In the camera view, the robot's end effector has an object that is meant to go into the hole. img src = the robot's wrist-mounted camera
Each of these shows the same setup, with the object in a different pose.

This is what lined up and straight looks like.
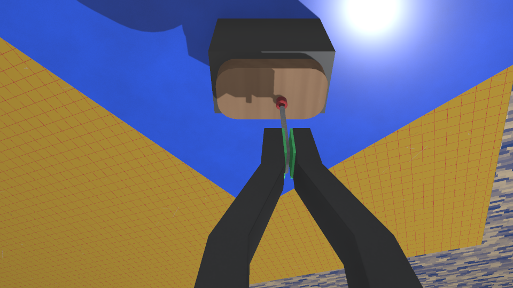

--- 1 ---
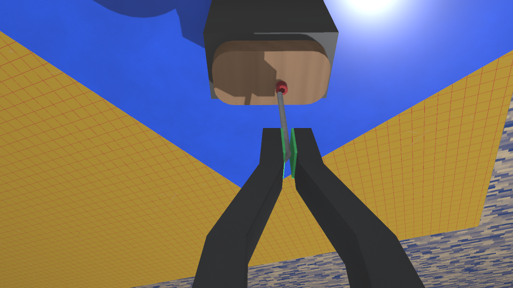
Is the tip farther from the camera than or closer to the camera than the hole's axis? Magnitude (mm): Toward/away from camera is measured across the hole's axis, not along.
0 mm

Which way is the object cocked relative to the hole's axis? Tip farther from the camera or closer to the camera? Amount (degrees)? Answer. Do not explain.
Closer, 17°

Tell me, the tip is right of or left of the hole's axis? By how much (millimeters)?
Left, 2 mm

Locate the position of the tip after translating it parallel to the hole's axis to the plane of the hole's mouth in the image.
(279, 91)

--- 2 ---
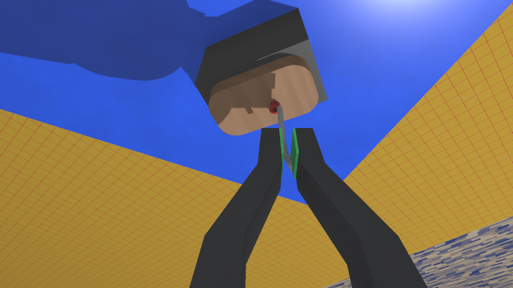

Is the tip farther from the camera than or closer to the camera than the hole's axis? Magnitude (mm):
Closer, 2 mm

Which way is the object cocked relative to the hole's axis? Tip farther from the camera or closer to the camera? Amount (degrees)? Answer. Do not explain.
0°

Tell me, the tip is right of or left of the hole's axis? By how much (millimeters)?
Right, 3 mm

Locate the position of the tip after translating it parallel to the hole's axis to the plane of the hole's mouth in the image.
(279, 106)

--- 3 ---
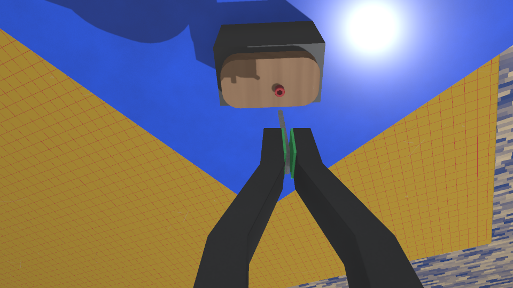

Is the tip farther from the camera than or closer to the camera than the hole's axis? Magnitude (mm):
0 mm

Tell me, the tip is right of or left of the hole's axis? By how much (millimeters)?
Left, 1 mm

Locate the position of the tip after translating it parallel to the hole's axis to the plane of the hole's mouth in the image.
(277, 92)

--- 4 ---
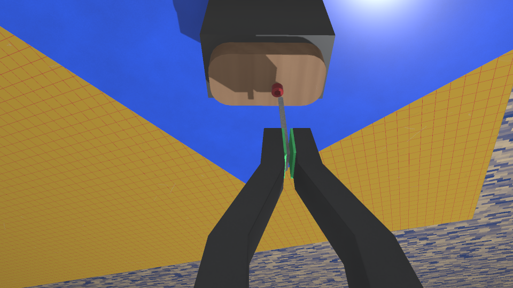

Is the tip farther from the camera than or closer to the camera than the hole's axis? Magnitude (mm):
Farther, 3 mm

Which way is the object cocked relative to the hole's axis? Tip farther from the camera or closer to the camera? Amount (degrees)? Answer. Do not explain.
Closer, 6°

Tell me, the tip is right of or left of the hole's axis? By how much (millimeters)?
Right, 1 mm

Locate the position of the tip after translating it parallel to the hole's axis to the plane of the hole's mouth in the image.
(280, 96)

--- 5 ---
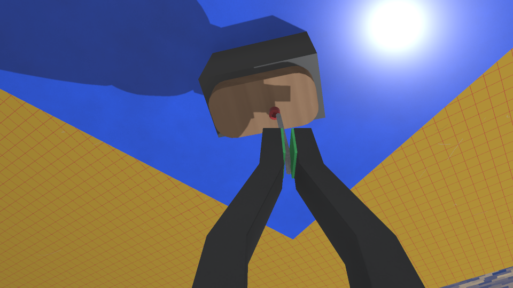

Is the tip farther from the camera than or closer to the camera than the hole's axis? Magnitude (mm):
0 mm

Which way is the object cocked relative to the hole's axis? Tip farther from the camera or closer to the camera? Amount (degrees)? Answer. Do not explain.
Farther, 1°

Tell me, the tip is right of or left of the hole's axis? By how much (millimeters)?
Right, 2 mm

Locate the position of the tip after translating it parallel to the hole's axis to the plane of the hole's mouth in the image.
(278, 114)

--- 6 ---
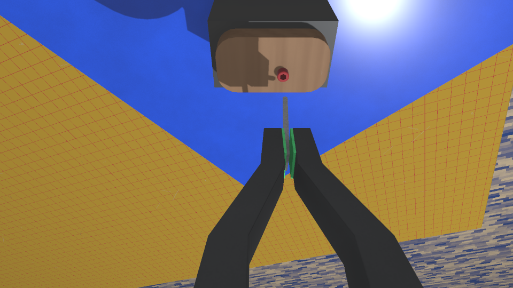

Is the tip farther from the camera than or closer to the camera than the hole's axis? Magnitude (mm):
Farther, 8 mm

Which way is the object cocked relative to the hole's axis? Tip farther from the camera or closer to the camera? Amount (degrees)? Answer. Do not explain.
Closer, 11°

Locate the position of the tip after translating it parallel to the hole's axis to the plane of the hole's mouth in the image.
(283, 88)

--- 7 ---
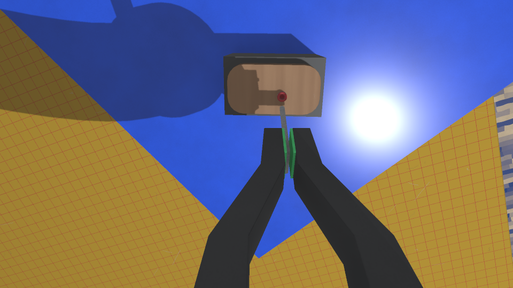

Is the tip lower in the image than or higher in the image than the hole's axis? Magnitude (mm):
0 mm

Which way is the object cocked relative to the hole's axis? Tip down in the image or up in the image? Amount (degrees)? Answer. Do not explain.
Up, 21°

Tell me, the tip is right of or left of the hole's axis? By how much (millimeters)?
Left, 1 mm

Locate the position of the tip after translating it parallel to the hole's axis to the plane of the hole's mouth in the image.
(280, 97)
